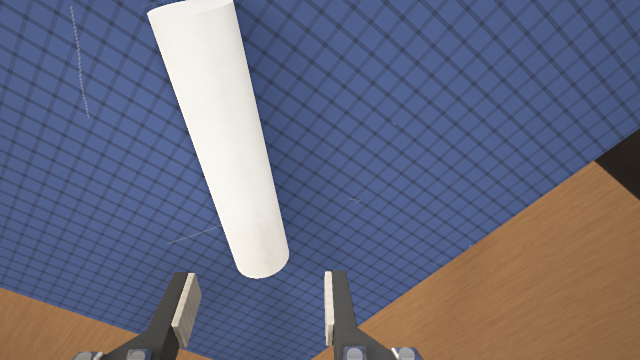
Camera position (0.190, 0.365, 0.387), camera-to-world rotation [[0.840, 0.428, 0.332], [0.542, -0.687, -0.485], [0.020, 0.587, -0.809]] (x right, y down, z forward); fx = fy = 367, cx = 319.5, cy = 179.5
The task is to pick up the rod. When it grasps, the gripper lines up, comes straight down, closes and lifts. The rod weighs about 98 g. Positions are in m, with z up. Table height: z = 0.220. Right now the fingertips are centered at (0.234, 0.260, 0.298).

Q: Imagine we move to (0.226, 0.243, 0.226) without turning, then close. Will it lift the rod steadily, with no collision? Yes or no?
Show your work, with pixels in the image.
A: Open fingertips: (204, 188) and (290, 188)
Their height above the table: 0.006 m
Way in: clear.
The fingers overlap it by 0.026 m from their tips.
Width at the pads: 0.032 m
Once gripped, the pads press on it about 5° from head-on.
Weight: about 98 g
Center of mass: (235, 159), 0.026 m horizontally from the middle of where it's gripped
The pads can hold that.
Answer: Yes

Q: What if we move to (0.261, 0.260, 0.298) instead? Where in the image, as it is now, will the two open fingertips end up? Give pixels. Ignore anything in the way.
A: (263, 306) and (380, 305)

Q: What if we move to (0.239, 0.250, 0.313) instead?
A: (189, 337) and (320, 336)

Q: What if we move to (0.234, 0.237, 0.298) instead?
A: (176, 315) and (293, 314)

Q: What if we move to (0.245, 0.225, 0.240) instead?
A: (218, 240) and (303, 239)

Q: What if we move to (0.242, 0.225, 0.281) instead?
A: (194, 302) and (296, 301)

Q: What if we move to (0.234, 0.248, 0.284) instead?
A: (196, 272) and (307, 271)

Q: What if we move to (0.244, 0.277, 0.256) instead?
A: (257, 194) and (360, 193)

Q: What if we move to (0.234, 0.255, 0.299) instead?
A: (193, 292) and (317, 291)
